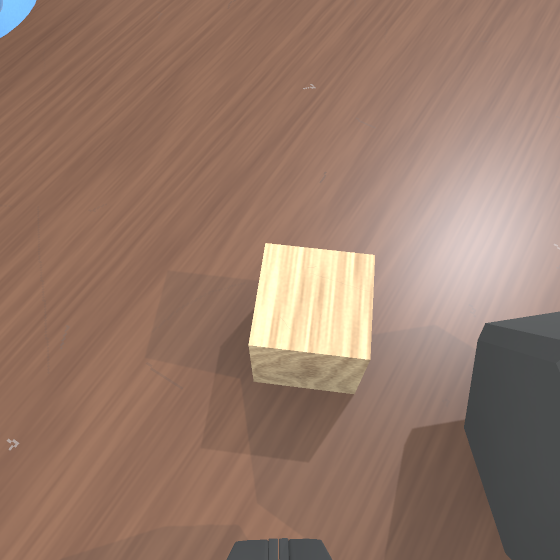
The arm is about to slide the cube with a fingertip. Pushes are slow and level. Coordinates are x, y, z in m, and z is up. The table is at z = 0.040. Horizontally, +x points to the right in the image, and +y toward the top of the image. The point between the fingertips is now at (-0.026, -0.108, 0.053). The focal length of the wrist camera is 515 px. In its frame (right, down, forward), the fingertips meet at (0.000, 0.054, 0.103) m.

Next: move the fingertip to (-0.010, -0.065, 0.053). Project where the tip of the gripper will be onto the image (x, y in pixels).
(345, 346)

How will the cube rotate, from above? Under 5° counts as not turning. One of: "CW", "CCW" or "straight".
CCW
